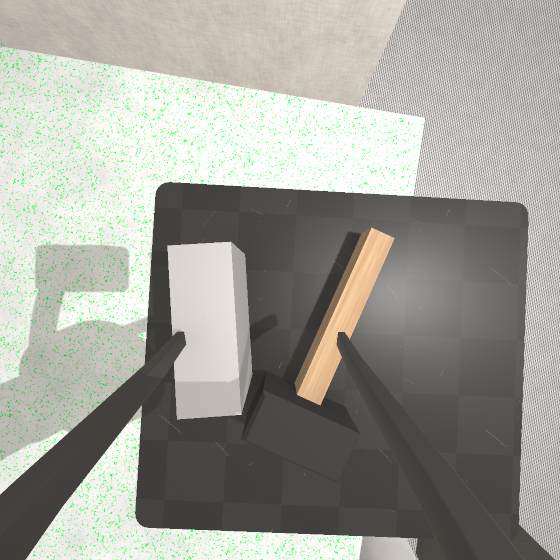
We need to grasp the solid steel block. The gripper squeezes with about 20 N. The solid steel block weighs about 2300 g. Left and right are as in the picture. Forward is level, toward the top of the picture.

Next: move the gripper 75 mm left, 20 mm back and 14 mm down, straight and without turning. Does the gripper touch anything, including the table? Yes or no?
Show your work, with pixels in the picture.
Path of the gripper's tip: (261, 338) to (156, 362)
Height above the table: 66 mm to 52 mm
After 68 mm, a finger hits the solid steel block at (238, 374).
Answer: Yes

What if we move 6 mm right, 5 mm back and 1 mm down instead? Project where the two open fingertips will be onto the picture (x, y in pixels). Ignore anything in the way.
(194, 345) and (345, 345)

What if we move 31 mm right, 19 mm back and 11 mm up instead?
(229, 376) and (394, 376)
